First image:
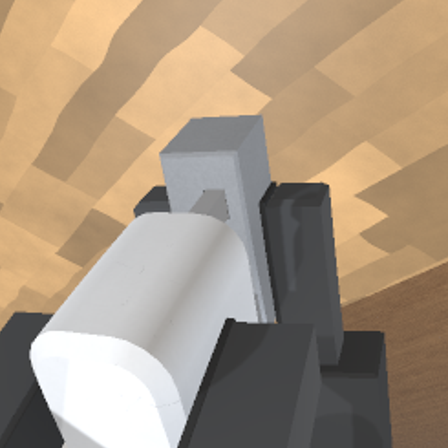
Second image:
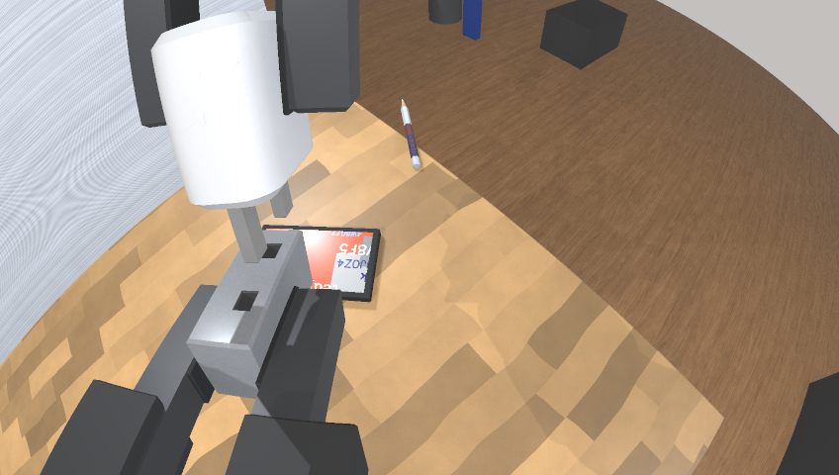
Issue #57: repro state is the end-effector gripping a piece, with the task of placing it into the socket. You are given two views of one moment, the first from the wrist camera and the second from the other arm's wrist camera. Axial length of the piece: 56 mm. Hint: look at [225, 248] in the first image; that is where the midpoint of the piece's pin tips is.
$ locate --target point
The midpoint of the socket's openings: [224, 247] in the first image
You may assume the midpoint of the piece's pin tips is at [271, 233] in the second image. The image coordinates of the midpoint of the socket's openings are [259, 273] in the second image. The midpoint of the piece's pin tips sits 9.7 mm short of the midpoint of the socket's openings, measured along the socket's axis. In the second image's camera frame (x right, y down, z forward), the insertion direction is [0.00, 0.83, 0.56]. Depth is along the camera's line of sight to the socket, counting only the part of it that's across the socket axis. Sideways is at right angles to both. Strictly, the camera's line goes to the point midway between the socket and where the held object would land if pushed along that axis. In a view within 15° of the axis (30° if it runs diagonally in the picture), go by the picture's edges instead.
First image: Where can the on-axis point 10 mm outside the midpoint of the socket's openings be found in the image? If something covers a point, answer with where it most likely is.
[211, 271]

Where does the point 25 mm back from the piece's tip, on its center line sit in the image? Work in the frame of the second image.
[249, 146]

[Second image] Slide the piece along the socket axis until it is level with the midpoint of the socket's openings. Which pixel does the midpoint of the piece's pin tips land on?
[278, 261]

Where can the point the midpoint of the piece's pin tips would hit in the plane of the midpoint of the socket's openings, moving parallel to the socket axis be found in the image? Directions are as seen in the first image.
[237, 225]

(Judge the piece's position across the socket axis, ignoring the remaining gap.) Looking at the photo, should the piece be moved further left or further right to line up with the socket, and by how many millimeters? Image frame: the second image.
Further left, 6 mm

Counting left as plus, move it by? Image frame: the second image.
6 mm

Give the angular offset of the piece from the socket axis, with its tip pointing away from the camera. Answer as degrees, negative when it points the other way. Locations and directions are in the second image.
-2

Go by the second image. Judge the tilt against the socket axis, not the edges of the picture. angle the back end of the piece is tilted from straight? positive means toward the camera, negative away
-2°

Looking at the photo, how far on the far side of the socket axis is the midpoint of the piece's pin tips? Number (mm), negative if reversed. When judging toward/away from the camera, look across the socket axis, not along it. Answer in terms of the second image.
3

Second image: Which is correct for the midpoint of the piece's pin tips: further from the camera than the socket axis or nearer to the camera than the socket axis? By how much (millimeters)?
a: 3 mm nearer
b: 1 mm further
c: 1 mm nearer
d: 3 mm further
d

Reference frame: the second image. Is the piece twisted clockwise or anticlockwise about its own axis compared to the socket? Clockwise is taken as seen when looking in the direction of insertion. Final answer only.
clockwise

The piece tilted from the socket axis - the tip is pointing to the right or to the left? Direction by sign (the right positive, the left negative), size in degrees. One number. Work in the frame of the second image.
2

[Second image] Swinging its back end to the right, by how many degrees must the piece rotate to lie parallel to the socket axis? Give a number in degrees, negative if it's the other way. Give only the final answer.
2
